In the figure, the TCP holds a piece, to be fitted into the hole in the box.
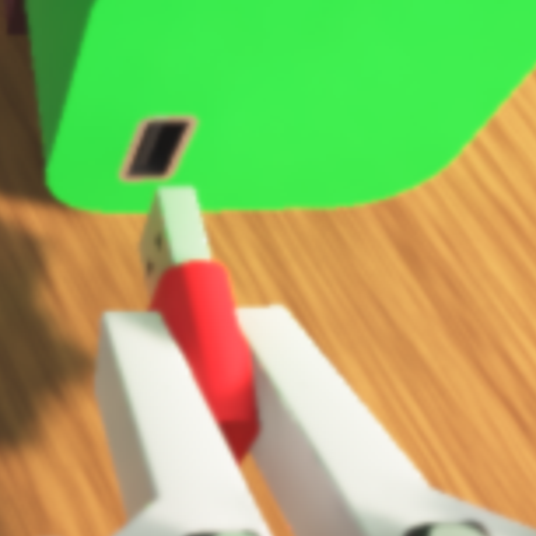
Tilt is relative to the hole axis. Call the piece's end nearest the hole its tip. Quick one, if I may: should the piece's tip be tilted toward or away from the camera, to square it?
Toward
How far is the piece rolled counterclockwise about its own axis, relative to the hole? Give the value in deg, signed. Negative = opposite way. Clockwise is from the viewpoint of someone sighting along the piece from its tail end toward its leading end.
0
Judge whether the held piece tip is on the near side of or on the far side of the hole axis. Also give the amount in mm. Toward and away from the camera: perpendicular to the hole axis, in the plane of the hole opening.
far side, 1 mm
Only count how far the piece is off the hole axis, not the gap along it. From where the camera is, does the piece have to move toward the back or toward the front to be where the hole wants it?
front
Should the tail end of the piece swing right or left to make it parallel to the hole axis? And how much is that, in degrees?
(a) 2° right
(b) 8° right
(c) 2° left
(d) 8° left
c
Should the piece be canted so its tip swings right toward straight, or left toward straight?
Right
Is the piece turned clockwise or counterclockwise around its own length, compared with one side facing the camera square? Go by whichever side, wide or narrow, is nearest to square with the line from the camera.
clockwise
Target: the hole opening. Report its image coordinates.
(156, 150)
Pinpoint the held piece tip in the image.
(164, 216)
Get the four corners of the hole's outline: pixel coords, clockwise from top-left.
(147, 121), (190, 120), (164, 176), (125, 177)
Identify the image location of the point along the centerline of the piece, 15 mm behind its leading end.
(186, 318)
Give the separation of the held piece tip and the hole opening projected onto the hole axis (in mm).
9 mm
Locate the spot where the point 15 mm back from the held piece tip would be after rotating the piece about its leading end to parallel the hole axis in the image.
(182, 326)
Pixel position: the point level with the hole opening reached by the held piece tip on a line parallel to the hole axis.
(154, 156)
